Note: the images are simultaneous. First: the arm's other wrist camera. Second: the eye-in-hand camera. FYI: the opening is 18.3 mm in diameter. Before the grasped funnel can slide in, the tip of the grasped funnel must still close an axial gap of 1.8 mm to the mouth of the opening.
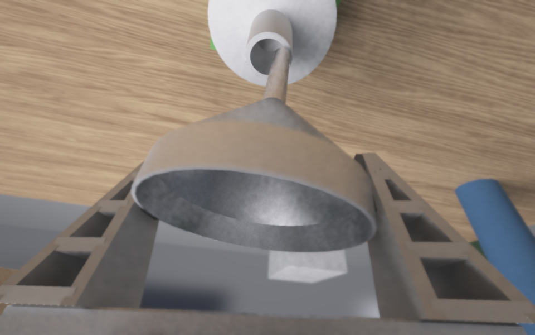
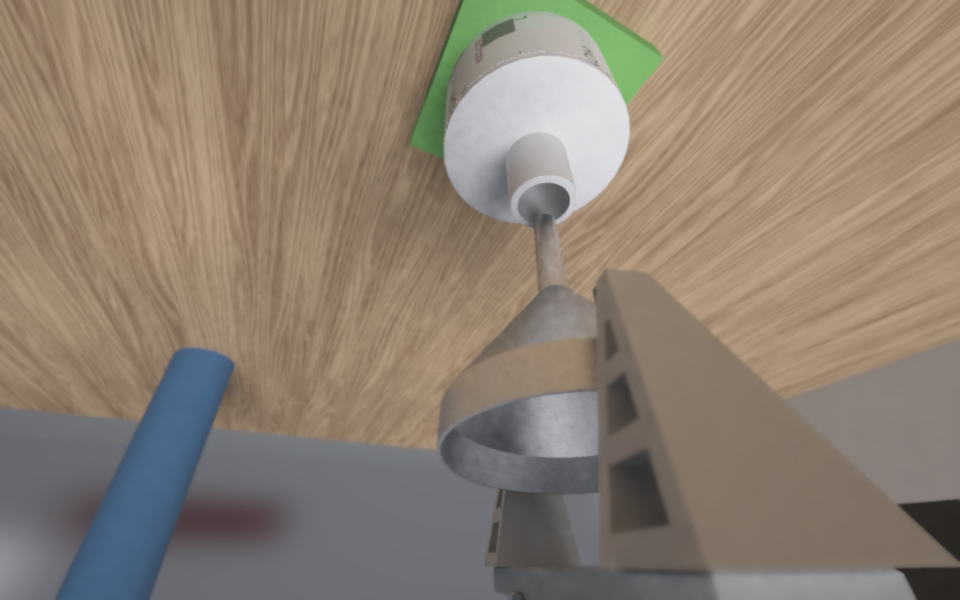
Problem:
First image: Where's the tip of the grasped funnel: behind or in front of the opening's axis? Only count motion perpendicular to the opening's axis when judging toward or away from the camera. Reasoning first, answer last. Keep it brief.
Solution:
The first image: tip at (282, 55), opening at (268, 58)
The second image: tip at (544, 222), opening at (543, 204)
Let g be the gap along the axis, d the offset away from the first image's camera, and s the offset to the right in the first image
s ≈ 6.4 mm
In the first image it looks -1.8 mm out along the axis: 0.48 g + 0.88 d - 0.05 s = -1.8
In the second image it looks 6.4 mm out along the axis: 0.66 g - 0.38 d + 0.65 s = 6.4
Solving: g = 1.8 mm, d = -2.7 mm
Final answer: In front

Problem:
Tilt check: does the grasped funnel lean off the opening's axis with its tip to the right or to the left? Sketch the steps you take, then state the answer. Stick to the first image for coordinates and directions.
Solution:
Tip at (282, 55)
50 mm back along its center line: (268, 136)
If it were straight, that would be at (279, 131)
The difference has a component of 10.6 px to the left
At about 2.85 px/mm, that's 10.6 / 2.85 = 3.7 mm
Its rear end leans asin(3.7 / 50) = 4° that way, so its tip points to the right
Final answer: Right

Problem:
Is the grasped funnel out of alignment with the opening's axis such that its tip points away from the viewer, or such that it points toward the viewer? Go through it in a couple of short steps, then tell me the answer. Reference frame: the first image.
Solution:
Tip at (282, 55)
50 mm back along its center line: (268, 136)
If it were straight, that would be at (279, 131)
The difference has a component of 6.2 px away from the viewer
At about 2.0 px/mm, that's 6.2 / 2.0 = 3.1 mm
Its rear end leans asin(3.1 / 50) = 4° that way, so its tip points toward the viewer
Final answer: Toward

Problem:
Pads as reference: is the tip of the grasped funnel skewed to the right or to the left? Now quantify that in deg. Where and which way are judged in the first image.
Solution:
6° right

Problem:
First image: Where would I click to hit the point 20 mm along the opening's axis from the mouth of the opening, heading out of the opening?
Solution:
(266, 82)

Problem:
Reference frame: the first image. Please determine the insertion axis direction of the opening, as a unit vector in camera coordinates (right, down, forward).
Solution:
[0.06, -0.82, 0.57]

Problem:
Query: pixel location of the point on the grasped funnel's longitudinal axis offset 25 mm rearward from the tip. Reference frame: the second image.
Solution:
(551, 271)

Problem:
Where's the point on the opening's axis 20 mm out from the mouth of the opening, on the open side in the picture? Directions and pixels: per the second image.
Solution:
(551, 246)

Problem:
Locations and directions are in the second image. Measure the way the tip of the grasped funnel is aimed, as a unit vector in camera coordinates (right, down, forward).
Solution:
[0.02, -0.76, 0.65]

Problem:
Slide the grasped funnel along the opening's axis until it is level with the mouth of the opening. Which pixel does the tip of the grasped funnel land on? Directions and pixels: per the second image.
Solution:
(543, 219)

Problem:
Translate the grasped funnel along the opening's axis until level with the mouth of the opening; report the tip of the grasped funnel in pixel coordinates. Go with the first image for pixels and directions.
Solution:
(282, 53)

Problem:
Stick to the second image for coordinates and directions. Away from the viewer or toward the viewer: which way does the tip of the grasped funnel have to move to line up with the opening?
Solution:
Toward

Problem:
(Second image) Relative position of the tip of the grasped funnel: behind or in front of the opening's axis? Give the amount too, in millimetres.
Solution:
6.9 mm behind
